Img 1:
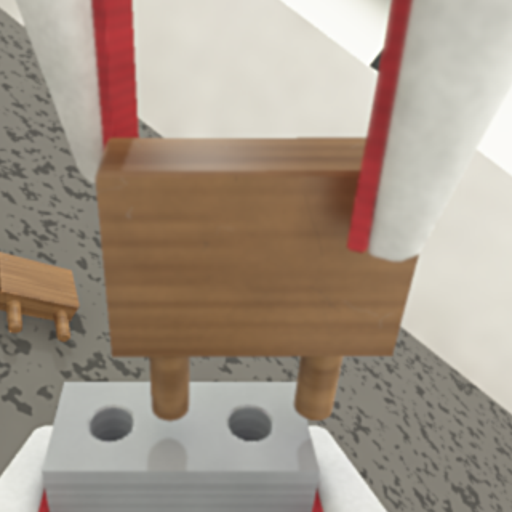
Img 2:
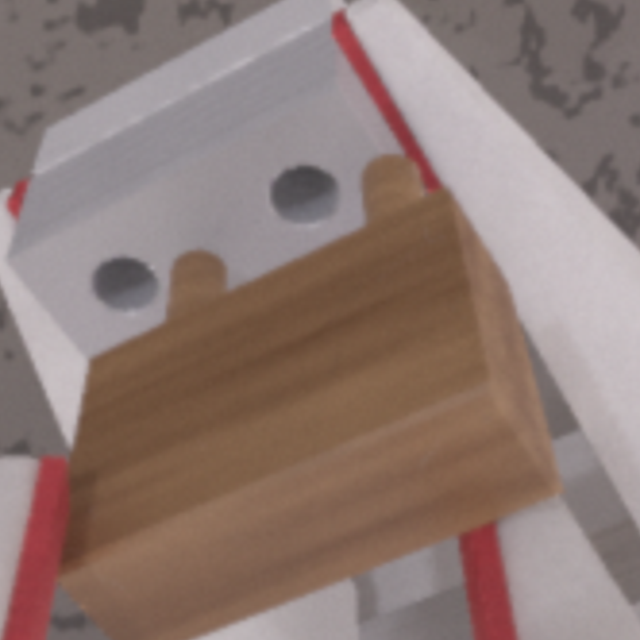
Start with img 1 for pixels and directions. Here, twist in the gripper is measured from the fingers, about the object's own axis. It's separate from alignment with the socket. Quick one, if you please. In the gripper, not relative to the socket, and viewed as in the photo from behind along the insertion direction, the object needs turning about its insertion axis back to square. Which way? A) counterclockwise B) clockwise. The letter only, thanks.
B
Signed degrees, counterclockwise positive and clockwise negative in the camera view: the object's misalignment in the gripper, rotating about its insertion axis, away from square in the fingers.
31°
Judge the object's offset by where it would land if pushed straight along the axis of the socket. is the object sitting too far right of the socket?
yes
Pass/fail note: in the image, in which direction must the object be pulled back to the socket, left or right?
Left
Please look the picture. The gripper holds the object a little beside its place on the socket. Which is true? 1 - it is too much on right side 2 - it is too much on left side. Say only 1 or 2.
1
